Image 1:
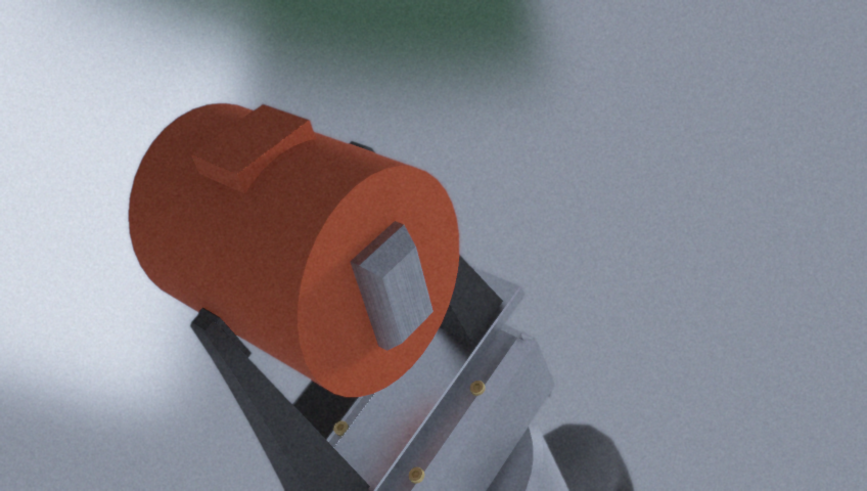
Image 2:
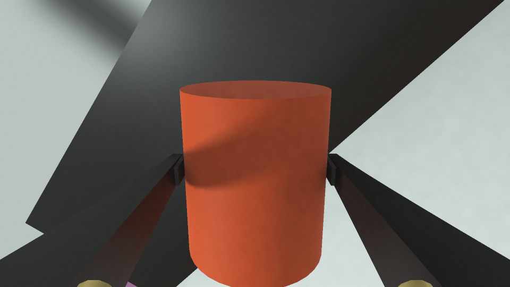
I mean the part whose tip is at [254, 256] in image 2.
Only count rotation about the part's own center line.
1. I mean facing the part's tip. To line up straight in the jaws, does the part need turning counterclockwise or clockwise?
Counterclockwise
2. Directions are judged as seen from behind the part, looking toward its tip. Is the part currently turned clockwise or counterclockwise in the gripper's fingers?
Counterclockwise
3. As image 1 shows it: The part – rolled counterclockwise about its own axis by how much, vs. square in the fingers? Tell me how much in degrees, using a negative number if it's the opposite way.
-12
